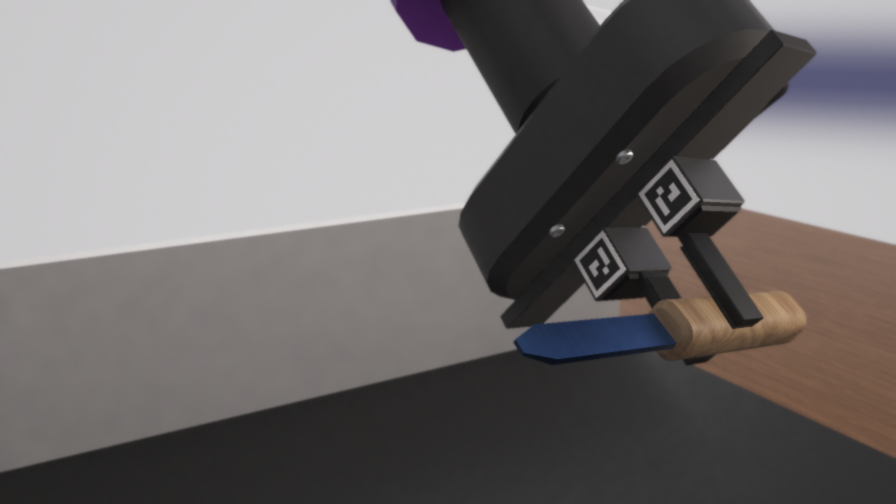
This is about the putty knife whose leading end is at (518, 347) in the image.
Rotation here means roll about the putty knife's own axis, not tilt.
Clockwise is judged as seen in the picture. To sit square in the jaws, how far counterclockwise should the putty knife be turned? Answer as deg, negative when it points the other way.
-8
